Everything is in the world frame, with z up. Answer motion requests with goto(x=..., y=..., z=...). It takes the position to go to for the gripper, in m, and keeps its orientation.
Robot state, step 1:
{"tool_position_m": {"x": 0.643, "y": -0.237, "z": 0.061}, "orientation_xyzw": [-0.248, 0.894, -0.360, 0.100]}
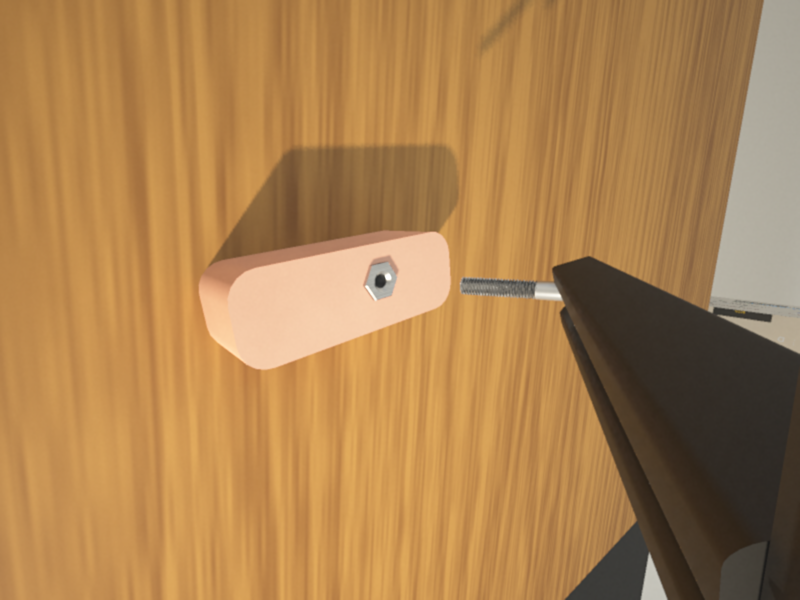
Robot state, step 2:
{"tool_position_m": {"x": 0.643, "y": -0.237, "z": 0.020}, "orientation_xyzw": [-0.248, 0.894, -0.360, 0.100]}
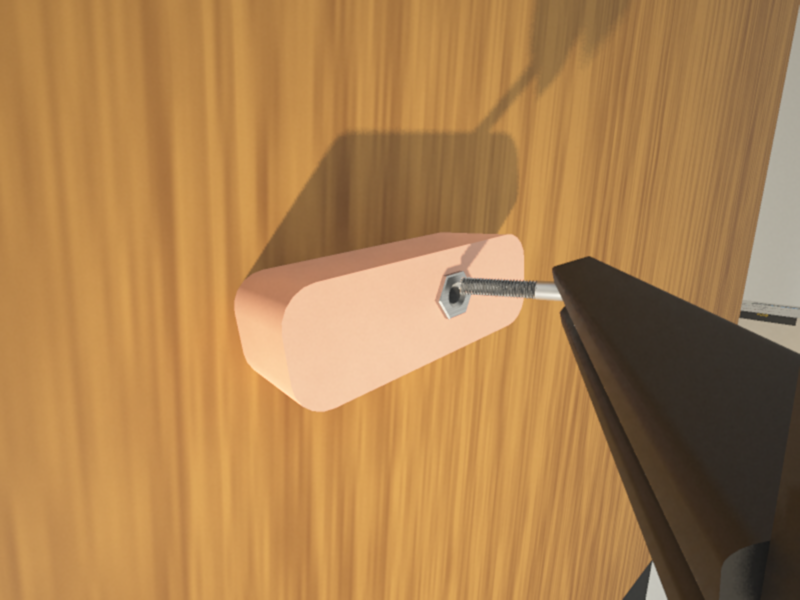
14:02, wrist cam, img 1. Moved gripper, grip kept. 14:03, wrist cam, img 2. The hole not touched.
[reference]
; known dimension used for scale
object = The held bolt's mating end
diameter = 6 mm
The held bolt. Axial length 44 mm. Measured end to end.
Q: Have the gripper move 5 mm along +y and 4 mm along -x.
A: goto(x=0.639, y=-0.232, z=0.020)

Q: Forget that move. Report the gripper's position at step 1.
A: {"x": 0.643, "y": -0.237, "z": 0.061}
